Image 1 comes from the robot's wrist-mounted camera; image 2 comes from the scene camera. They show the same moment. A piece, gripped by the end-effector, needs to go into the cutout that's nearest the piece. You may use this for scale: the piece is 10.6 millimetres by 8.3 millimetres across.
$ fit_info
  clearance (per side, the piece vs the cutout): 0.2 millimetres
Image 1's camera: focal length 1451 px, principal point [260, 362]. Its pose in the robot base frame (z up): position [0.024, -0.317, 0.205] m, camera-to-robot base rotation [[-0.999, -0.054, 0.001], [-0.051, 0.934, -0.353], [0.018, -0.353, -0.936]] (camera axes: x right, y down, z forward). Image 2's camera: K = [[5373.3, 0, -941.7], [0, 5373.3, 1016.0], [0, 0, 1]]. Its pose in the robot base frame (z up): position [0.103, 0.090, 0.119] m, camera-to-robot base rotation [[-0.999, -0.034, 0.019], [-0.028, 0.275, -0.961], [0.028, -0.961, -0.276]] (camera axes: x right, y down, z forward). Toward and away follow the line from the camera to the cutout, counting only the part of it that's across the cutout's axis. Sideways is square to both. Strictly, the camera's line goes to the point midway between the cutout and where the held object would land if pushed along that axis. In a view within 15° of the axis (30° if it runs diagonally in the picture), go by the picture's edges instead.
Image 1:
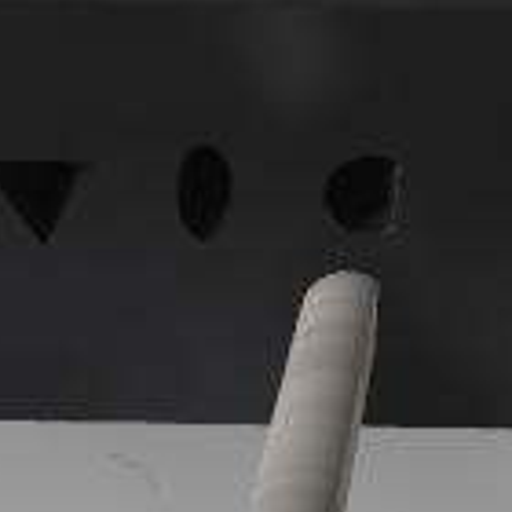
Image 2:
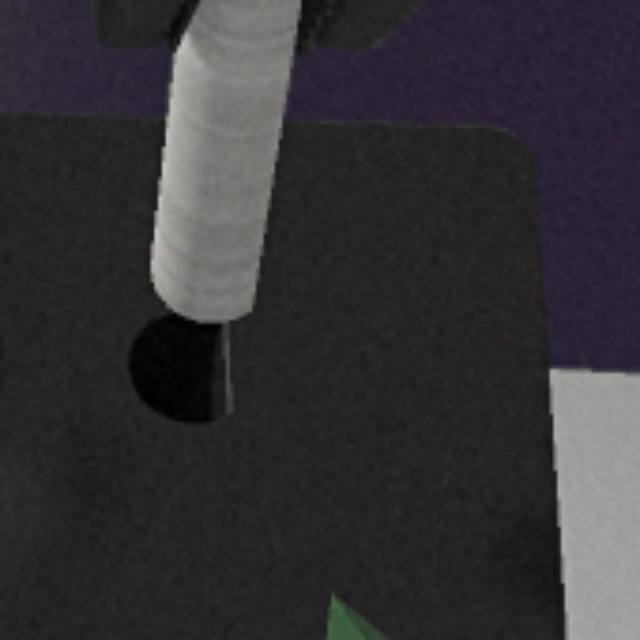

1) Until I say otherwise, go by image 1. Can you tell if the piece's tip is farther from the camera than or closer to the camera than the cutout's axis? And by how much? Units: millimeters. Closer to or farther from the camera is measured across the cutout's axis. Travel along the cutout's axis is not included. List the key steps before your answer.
Image 1: tip at [349, 311], cutout at [369, 196]
Image 2: tip at [212, 268], cutout at [191, 366]
Let g be the gap along the axis, d the offset away from image 1's camera, and s the offset to the right in image 1
s ≈ -3.6 mm
In image 1 it looks 12.3 mm out along the axis: 0.51 g + 0.86 d + 0.02 s = 12.3
In image 2 it looks 8.2 mm out along the axis: 0.45 g - 0.71 d + 0.55 s = 8.2
Solving: g = 23.4 mm, d = 0.5 mm
Answer: Farther, 0.5 mm
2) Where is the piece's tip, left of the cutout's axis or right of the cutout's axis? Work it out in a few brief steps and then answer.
Tip at [349, 311], cutout at [369, 196]
Gap along the axis ≈ 23.5 mm
Pushed straight in, it lands at [340, 203]
Its miss has a component of 29.1 px left
Scale that way ≈ 8.06 px/mm
Offset = 29.1 / 8.06 = 3.6 mm
Answer: Left
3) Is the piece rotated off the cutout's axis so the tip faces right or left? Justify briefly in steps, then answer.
Tip at [349, 311]
30 mm back along its center line: [313, 481]
If it were straight, that would be at [365, 491]
The difference has a component of 50.3 px left
At about 10.52 px/mm, that's 50.3 / 10.52 = 4.8 mm
Its back end leans asin(4.8 / 30) = 9° that way, so its tip points right
Answer: Right
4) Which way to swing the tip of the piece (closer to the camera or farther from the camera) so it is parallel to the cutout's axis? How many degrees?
Closer, 3°
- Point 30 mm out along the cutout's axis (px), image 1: [385, 338]
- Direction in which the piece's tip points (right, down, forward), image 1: [0.16, -0.57, 0.81]
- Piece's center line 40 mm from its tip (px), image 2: [243, 50]
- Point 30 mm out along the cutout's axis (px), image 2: [270, 226]
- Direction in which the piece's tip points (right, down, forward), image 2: [0.14, 0.31, 0.94]
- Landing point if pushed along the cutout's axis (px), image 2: [153, 376]
